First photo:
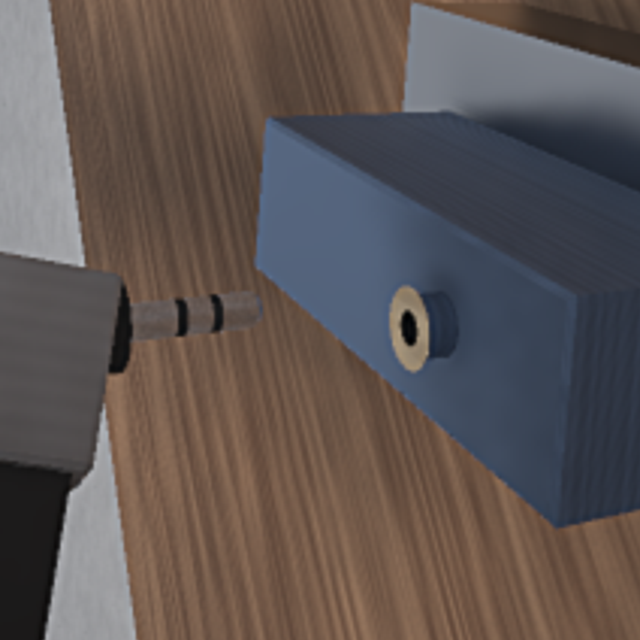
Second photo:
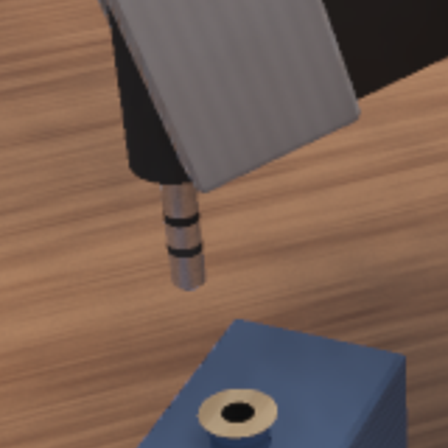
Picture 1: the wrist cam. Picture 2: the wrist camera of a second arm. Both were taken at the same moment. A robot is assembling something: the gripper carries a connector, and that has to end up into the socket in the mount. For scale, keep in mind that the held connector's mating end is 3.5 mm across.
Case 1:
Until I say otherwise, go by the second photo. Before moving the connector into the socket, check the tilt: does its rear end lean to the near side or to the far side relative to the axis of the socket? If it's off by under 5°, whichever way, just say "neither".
neither
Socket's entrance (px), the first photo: x=409, y=328
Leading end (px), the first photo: x=257, y=308
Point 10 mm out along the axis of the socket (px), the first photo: x=322, y=339
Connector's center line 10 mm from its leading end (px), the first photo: x=159, y=319
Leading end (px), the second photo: x=189, y=284
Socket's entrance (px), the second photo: x=237, y=412
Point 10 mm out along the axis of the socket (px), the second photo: x=230, y=336
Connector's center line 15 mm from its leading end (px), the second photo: x=174, y=151
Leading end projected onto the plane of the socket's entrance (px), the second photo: x=204, y=414
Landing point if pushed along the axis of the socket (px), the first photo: x=405, y=292
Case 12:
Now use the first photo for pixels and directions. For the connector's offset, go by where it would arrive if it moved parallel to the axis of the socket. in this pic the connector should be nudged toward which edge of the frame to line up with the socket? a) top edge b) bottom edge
b
